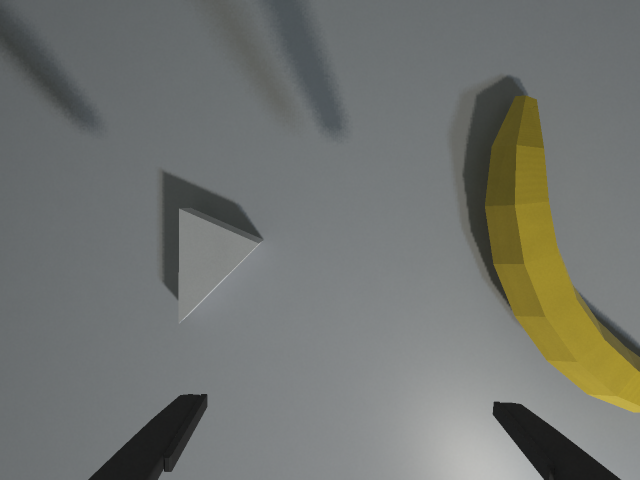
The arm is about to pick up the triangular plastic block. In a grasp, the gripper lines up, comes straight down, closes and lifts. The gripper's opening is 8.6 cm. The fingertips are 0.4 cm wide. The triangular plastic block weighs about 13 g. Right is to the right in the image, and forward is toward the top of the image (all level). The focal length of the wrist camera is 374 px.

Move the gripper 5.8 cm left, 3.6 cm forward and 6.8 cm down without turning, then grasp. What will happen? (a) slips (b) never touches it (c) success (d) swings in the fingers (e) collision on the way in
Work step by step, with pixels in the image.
Open fingertips: [126, 250] and [308, 254]
Their height above the table: 0.9 cm
Way in: clear.
The fingers overlap it by 0.6 cm from their tips.
Width at the pads: 3.0 cm
Once gripped, the pads press on it about 20° from head-on.
Weight: about 13 g
Center of mass: [210, 256], 0.5 cm horizontally from the middle of where it's gripped
The pads can hold that.
Answer: c
